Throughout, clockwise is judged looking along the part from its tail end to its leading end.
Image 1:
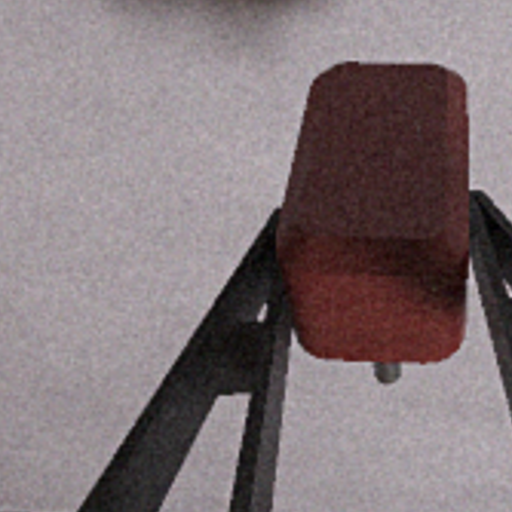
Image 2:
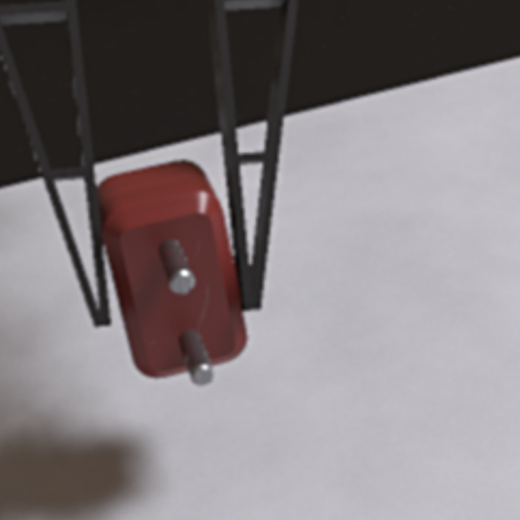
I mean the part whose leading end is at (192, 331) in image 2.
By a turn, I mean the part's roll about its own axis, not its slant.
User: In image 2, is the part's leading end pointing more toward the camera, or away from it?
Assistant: toward
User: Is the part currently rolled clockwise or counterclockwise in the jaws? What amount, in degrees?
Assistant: clockwise, 8.1 deg
